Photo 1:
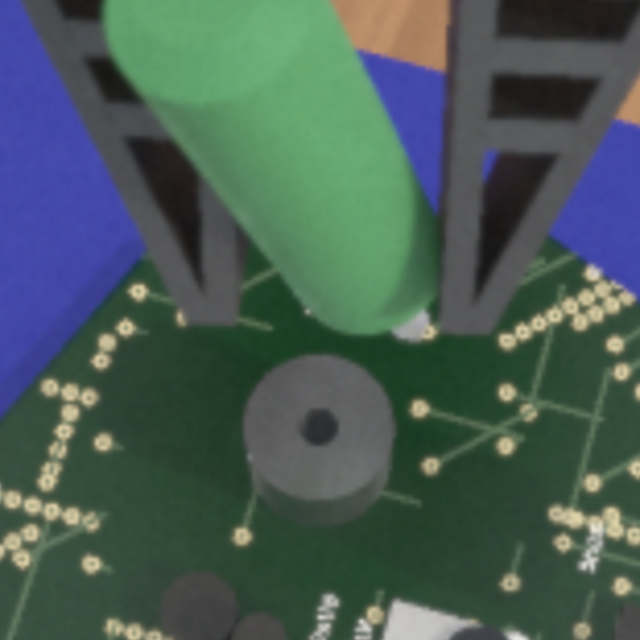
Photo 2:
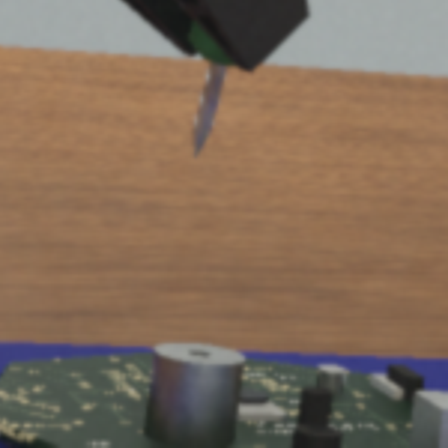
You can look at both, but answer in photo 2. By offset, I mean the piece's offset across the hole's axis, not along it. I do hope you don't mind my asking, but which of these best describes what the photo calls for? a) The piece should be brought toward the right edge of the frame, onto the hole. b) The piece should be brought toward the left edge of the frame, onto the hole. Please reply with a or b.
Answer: a
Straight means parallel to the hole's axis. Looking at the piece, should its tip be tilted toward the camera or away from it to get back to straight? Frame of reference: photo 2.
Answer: toward
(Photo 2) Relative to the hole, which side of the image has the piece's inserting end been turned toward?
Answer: Left
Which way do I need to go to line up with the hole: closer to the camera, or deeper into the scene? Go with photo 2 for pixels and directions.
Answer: Closer to the camera.
